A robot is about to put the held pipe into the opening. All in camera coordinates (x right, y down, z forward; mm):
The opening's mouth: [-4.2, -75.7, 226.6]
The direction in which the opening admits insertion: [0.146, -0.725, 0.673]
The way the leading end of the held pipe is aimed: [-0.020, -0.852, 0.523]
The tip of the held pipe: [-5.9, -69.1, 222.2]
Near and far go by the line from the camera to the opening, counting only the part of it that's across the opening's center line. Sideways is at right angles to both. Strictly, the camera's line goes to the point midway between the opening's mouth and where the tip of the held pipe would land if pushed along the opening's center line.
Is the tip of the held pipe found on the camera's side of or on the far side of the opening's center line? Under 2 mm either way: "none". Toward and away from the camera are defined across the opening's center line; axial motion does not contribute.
none
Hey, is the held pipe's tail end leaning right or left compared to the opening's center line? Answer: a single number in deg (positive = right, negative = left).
+12
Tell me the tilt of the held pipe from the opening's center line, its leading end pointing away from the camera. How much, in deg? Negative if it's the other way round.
-8
